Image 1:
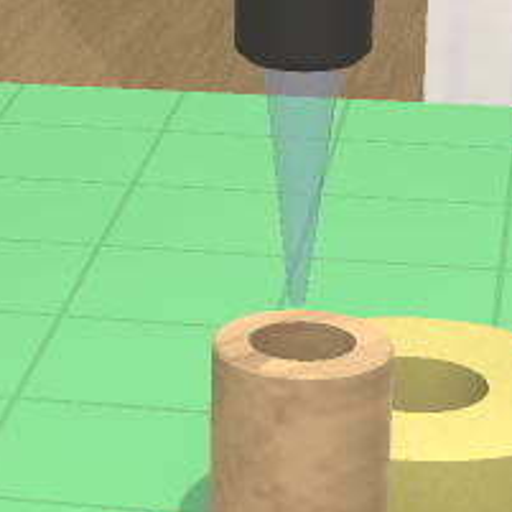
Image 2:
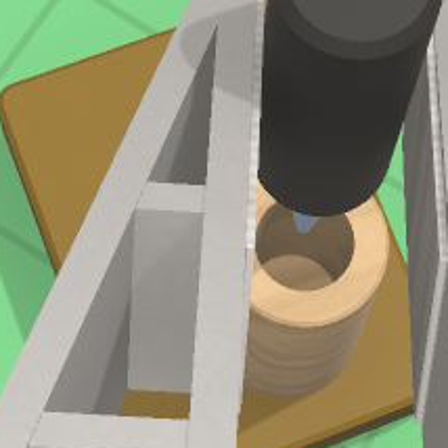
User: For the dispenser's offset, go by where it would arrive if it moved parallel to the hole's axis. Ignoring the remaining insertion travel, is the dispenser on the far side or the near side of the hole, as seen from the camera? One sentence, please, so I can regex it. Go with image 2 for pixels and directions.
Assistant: It is on the far side.
